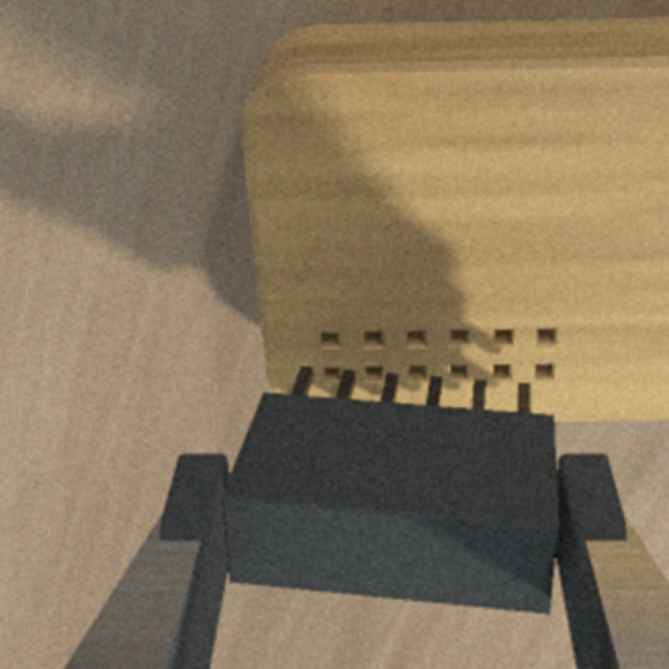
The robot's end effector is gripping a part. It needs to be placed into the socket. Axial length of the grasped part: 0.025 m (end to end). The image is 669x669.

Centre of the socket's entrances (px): (437, 356)
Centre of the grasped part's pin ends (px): (414, 397)
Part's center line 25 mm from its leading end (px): (386, 556)
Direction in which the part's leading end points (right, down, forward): [0.12, -0.43, 0.90]
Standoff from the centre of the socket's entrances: 3.0 mm
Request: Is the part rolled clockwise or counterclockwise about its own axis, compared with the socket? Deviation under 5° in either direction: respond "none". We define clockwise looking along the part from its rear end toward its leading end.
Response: none
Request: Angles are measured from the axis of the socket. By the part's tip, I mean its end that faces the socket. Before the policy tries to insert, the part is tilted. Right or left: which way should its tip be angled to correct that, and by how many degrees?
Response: Left, 7 degrees
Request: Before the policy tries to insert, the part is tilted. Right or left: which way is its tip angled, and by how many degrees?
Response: Right, 7 degrees
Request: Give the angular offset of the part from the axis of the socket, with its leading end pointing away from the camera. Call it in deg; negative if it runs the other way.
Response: 3
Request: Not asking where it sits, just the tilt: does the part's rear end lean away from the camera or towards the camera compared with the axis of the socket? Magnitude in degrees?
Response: Towards, 3°
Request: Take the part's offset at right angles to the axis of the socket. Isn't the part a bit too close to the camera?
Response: No
